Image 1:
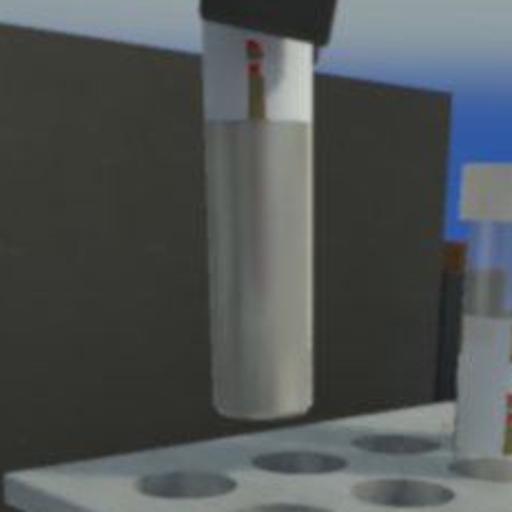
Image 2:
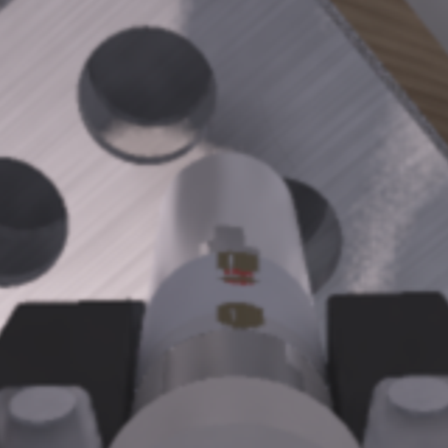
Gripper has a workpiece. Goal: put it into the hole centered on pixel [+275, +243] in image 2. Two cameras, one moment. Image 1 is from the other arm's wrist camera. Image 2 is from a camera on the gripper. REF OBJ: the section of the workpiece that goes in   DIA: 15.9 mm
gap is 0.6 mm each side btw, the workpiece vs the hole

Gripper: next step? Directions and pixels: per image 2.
Shift the workpiece 5 mm right and 7 mm away from the camera. Then guide it straight in.
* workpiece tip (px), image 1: (262, 409)
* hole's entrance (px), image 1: (299, 462)
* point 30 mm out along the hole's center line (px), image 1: (302, 285)
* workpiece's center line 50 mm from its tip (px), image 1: (257, 76)
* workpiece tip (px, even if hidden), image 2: (227, 217)
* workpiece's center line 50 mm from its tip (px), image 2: (230, 359)
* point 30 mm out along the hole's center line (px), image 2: (289, 323)
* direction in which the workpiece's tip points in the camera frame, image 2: [0.00, -0.34, 0.94]
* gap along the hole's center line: 10 mm
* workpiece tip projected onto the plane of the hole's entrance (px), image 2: (225, 194)
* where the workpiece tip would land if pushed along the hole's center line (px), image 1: (262, 471)

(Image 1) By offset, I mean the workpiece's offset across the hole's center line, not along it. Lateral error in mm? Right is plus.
-6 mm

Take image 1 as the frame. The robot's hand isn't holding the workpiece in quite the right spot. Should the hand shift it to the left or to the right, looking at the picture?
It should shift it to the right.
